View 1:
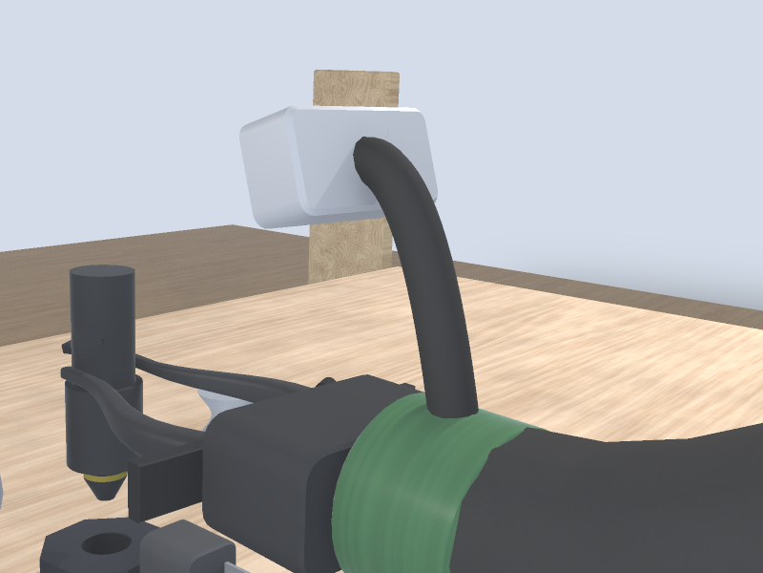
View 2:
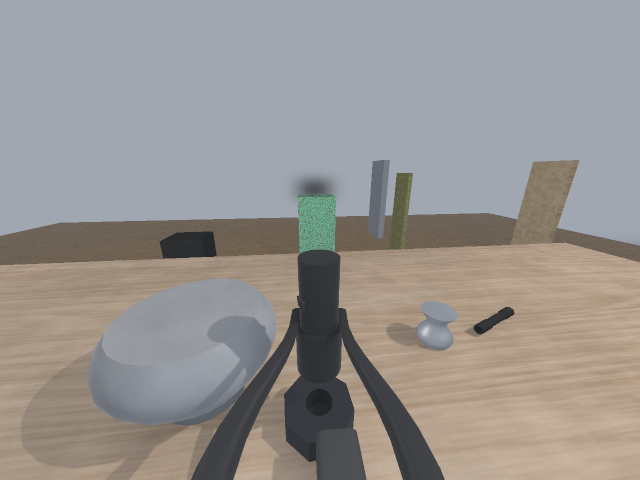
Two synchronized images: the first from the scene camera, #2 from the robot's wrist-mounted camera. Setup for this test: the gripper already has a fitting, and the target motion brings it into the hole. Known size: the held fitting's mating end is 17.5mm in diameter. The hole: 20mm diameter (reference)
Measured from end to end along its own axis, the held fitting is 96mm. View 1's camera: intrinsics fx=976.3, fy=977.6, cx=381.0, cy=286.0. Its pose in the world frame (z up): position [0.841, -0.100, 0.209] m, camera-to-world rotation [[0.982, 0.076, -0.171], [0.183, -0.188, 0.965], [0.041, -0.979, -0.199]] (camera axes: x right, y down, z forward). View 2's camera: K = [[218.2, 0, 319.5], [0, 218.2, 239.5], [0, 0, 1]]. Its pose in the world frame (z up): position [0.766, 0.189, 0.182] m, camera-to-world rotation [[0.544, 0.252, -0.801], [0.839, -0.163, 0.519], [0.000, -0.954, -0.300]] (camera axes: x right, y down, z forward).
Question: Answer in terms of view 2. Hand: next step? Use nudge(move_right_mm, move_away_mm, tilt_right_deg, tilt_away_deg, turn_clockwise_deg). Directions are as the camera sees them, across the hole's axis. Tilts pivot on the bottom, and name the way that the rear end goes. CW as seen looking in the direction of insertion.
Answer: nudge(0.0, 0.2, 0, 0, 0)

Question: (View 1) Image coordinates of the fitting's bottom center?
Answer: x=105, y=497

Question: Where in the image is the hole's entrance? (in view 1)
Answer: x=106, y=543

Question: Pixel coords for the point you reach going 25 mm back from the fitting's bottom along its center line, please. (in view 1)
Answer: x=105, y=440

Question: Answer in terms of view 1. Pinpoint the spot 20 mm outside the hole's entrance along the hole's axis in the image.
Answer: x=105, y=498

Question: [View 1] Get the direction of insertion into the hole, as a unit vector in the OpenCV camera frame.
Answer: [-0.04, 0.98, 0.20]

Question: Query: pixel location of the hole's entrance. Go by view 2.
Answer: x=319, y=401

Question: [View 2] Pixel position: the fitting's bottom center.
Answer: x=319, y=380

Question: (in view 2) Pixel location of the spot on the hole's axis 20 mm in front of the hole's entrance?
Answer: x=319, y=380

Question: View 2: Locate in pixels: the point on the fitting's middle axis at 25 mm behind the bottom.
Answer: x=319, y=352

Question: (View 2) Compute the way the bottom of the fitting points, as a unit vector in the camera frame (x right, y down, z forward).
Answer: [0.00, 0.95, 0.30]

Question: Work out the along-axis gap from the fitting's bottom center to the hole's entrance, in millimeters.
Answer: 20.4

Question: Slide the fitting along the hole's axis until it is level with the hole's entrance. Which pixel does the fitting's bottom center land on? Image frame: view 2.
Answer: x=319, y=401

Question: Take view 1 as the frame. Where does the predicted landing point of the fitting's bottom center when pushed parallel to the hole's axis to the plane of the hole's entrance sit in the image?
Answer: x=106, y=543
